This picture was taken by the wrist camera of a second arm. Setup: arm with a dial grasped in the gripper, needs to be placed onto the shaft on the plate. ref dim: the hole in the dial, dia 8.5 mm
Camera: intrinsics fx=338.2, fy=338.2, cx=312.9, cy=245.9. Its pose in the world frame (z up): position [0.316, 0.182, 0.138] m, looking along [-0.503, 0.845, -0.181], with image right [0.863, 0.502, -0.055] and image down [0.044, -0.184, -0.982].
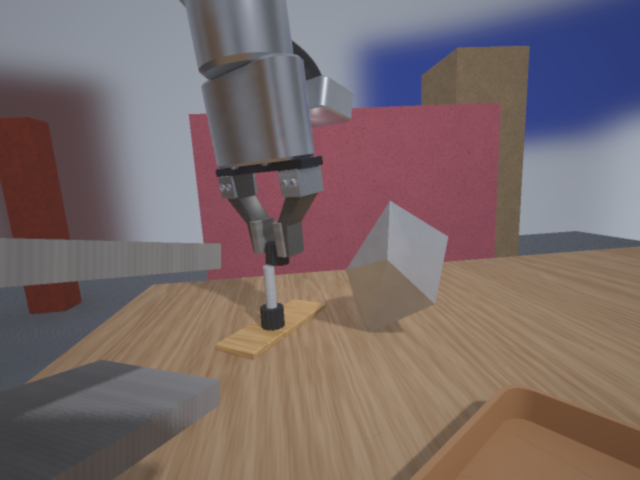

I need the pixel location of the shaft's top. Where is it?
(268, 266)

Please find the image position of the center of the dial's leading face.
(277, 262)

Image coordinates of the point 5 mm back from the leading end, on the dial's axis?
(277, 256)

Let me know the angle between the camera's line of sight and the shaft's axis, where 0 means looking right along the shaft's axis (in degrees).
77°

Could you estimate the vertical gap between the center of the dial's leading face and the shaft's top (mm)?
0.8 mm

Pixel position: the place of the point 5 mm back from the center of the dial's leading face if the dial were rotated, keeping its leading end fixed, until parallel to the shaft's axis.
(277, 256)

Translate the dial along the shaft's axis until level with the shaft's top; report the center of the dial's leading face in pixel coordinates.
(277, 264)

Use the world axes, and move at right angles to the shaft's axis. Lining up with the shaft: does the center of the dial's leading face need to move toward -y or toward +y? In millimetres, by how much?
-y, 8.6 mm

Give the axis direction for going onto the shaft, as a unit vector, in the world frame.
[0.00, 0.00, -1.00]

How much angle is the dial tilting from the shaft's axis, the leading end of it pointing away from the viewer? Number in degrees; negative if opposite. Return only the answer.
2

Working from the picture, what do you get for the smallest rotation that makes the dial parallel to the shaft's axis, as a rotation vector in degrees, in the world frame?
[1, -4, 0]

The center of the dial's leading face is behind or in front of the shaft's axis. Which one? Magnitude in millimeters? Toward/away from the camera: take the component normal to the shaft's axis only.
Unclear from this view: somewhere between 4.0 mm in front and 11.0 mm behind. A closer look or another angle would help.
